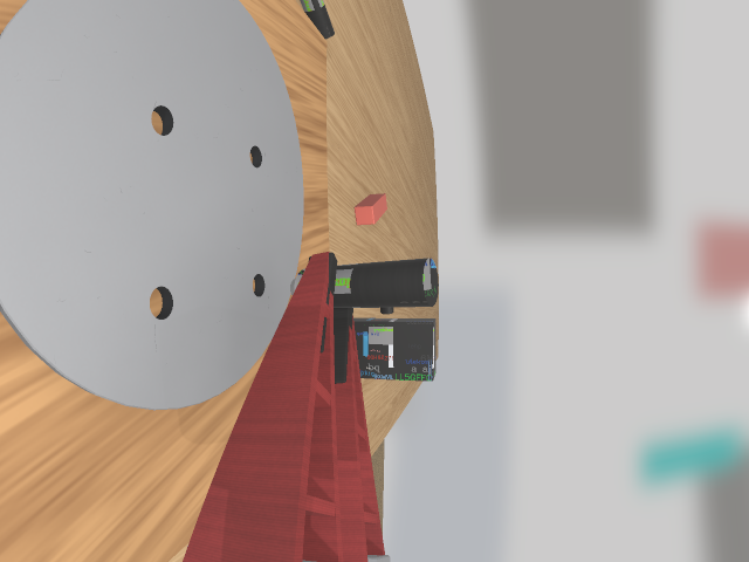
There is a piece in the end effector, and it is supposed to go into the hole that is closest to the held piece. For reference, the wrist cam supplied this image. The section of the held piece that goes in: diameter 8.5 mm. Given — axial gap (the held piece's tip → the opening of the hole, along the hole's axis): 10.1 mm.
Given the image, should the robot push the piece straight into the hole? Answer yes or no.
No. Swing the piece's tail end 13° further from the camera, pivoting on its tip. Shift the piece 1.3 mm toward the top of the picture and 12.1 mm nearer to the camera. Then push it straight in.
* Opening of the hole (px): [258, 285]
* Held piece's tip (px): [296, 288]
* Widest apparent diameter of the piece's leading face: 20 px
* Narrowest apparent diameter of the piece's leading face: 13 px
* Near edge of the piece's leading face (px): [290, 288]
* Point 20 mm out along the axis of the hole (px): [306, 284]
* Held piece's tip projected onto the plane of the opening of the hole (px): [274, 288]
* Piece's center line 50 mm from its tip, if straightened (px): [424, 287]
